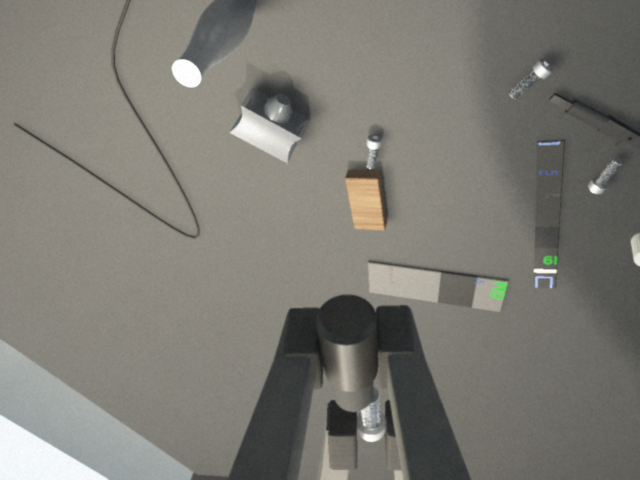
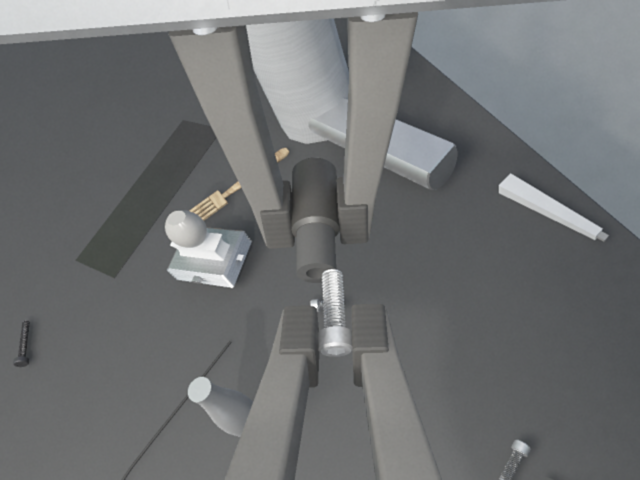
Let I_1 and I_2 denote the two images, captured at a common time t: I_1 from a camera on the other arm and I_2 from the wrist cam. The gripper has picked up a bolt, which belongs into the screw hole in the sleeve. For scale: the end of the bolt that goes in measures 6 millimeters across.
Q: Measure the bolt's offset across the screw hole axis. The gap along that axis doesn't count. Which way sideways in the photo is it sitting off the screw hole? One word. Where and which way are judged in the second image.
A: right

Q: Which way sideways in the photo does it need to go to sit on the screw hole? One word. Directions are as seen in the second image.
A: left

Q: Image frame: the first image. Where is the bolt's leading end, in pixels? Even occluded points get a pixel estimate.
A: (369, 394)

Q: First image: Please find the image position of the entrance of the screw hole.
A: (353, 392)

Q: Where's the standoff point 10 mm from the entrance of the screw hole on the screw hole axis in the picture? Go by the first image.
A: (355, 408)

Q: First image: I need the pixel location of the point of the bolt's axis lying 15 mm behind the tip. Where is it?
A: (370, 416)

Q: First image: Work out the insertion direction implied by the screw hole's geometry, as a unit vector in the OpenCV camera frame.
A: [-0.09, -0.67, -0.73]

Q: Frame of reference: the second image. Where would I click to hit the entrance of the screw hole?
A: (316, 273)

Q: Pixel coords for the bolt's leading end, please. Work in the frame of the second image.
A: (332, 274)

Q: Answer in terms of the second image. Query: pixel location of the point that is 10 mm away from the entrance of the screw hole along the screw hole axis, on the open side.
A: (317, 304)

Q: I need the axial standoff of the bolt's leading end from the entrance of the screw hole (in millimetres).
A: 0.7

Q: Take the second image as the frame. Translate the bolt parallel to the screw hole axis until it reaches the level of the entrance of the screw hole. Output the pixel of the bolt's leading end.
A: (332, 271)

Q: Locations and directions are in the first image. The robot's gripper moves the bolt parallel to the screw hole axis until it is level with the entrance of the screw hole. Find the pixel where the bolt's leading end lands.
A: (369, 393)
